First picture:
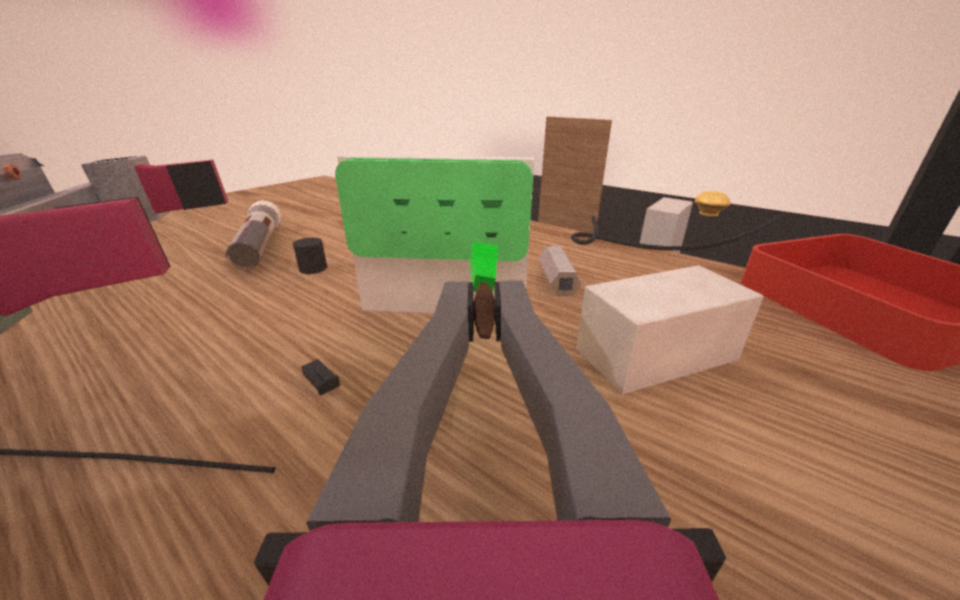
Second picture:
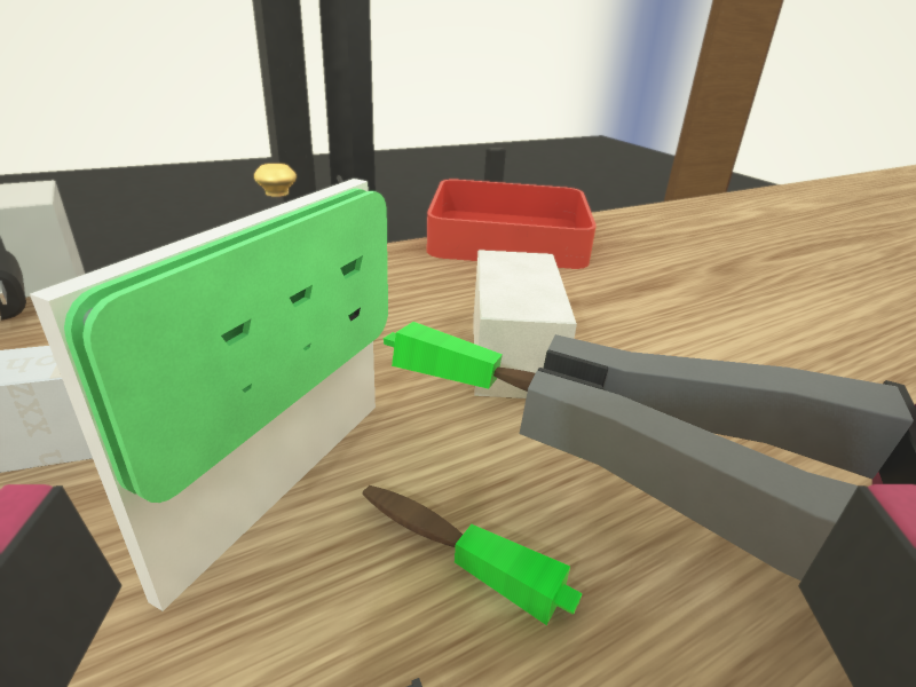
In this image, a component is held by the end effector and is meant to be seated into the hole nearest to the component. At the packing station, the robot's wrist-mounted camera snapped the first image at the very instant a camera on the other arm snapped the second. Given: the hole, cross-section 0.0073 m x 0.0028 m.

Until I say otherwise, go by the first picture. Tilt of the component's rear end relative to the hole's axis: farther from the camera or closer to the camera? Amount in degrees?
Farther, 2°
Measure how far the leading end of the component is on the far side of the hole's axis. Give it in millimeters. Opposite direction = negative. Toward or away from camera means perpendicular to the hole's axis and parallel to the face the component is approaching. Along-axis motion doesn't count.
3.5
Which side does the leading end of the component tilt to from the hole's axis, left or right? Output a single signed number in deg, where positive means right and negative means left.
-5
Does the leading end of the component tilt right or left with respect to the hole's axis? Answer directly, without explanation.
Left
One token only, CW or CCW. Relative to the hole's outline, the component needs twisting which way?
CCW
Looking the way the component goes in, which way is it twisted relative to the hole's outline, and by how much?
Clockwise, 10°
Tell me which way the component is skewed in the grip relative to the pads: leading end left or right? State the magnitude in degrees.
0°
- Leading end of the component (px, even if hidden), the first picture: [483, 249]
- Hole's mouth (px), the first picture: [491, 234]
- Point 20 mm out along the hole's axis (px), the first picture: [489, 247]
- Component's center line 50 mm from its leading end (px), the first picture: [484, 299]
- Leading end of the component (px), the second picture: [387, 338]
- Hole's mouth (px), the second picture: [354, 314]
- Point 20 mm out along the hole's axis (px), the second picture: [405, 329]
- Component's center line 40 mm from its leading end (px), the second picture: [502, 373]
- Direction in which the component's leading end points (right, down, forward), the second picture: [-0.92, -0.27, 0.27]
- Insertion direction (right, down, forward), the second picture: [-0.90, -0.26, 0.35]
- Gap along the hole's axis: 15.1 mm
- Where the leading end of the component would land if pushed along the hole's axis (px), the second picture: [349, 327]
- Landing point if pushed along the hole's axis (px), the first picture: [485, 240]
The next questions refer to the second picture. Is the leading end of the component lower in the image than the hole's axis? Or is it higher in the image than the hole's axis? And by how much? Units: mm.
Lower, 4.4 mm
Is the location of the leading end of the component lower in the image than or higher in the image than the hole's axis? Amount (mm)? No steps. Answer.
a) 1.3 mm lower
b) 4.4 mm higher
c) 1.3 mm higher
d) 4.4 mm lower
d
